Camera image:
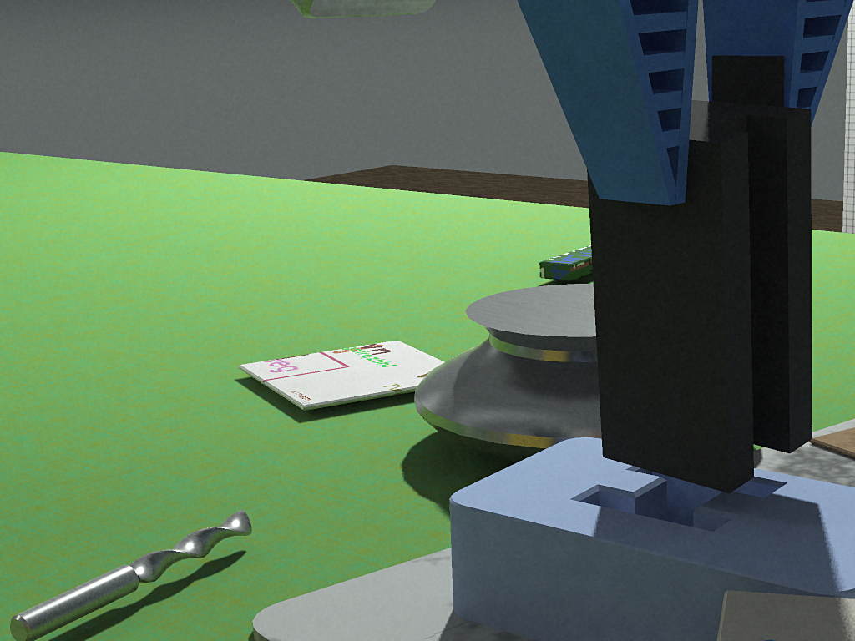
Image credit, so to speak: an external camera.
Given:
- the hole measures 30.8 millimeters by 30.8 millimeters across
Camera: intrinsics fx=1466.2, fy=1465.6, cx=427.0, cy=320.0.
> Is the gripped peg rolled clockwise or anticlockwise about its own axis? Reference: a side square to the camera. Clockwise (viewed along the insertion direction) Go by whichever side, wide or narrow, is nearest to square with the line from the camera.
Clockwise

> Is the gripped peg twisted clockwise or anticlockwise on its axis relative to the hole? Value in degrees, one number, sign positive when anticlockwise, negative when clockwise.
-6

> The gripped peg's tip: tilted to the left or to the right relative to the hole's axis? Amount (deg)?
2° right

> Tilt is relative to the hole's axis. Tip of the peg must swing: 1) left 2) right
1

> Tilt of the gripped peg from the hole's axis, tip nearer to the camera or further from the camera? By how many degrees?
6° further

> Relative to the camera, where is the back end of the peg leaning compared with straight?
Toward the camera

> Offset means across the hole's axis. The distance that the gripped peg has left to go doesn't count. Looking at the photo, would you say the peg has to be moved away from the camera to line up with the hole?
No

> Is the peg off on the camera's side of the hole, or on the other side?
the other side
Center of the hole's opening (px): (679, 491)
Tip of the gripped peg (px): (707, 448)
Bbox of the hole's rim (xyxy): [584, 458, 774, 527]
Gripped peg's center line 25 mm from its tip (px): (704, 334)
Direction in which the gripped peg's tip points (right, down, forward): [0.09, 0.94, 0.32]
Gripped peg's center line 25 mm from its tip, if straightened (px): (708, 330)
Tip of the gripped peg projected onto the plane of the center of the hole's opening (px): (707, 487)
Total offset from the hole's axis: 6.2 mm
